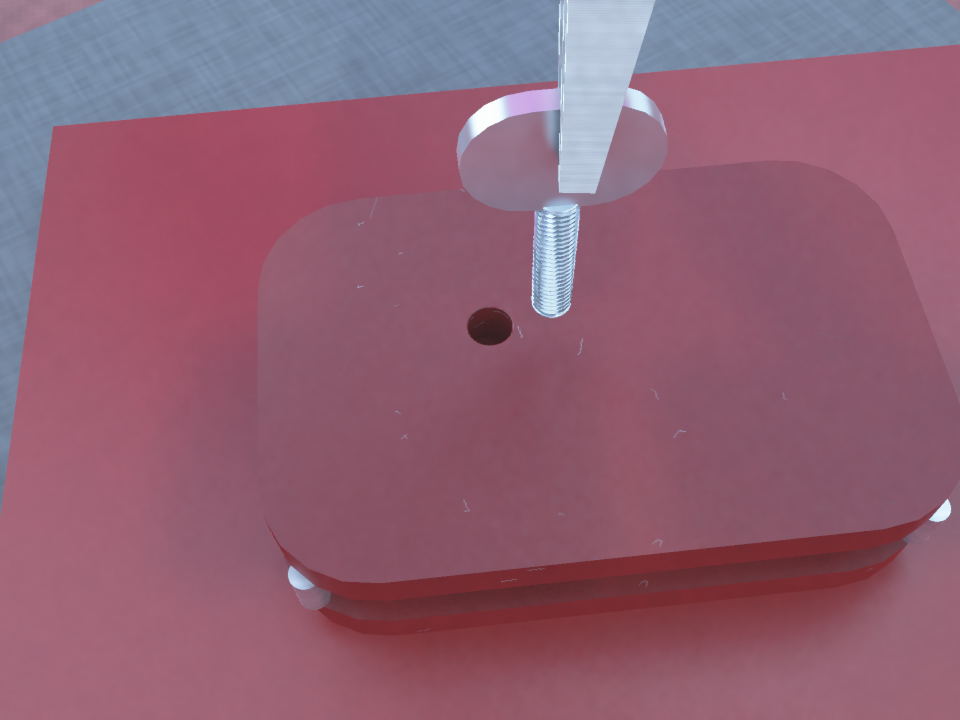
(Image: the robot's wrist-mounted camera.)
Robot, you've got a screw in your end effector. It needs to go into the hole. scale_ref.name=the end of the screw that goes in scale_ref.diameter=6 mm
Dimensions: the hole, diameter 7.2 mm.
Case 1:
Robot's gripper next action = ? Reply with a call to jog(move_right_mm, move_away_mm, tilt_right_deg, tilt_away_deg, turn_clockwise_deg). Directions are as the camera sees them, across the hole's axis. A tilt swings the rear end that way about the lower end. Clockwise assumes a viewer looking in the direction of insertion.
jog(-9.2, 2.7, 0, 0, 0)
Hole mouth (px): (490, 325)
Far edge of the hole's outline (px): (490, 306)
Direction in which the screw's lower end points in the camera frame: [0.02, 0.51, 0.86]
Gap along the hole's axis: 11.0 mm
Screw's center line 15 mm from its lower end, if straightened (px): (555, 240)
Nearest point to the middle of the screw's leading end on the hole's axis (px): (489, 285)
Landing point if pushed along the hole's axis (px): (548, 341)
